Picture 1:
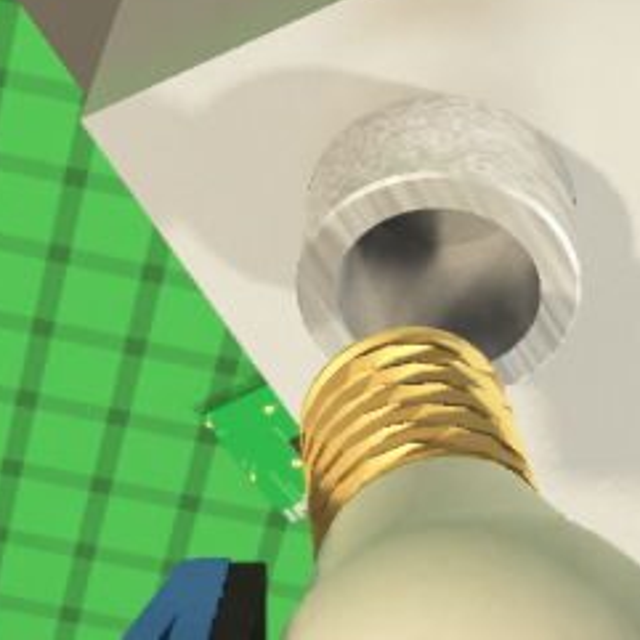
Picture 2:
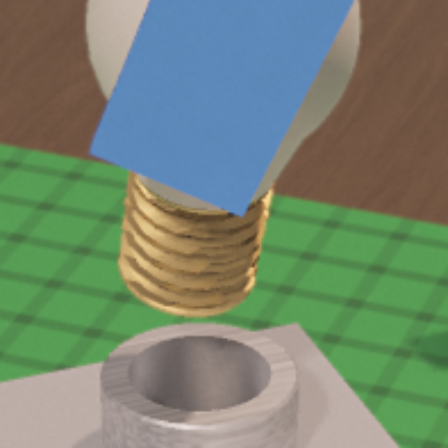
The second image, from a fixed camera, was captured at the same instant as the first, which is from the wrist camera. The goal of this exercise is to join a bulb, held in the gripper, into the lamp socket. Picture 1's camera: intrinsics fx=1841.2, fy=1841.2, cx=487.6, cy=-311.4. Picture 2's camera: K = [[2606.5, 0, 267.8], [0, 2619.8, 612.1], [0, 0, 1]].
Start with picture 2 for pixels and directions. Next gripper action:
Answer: Swing the bulb's tail end 7° left and 12° farther from the camera, pivoting on its leading end. Shift the bulb 1.6 mm right and 2.8 mm closer to the camera. Then push it straight in.
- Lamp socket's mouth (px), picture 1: (438, 292)
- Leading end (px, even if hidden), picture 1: (401, 415)
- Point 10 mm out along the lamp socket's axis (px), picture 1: (435, 377)
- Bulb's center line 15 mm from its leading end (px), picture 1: (432, 543)
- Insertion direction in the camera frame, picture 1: [0.00, -0.37, 0.93]
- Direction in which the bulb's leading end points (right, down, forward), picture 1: [-0.19, -0.23, 0.95]
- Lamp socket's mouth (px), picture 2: (199, 372)
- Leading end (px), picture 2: (186, 272)
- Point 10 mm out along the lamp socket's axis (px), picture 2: (199, 300)
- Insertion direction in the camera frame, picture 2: [-0.02, 0.80, 0.60]
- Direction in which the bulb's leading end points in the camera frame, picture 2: [-0.14, 0.66, 0.74]
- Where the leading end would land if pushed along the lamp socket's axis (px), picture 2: (186, 360)
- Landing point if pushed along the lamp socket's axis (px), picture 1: (407, 310)
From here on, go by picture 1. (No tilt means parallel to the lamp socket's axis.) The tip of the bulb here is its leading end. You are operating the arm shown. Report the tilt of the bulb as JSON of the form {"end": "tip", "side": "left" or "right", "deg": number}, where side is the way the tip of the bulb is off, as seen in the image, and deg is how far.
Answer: {"end": "tip", "side": "left", "deg": 11}
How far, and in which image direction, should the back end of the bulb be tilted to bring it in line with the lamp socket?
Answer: 11° to the left
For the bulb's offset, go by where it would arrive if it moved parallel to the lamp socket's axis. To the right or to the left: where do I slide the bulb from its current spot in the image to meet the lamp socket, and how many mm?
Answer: To the right, 2.5 mm
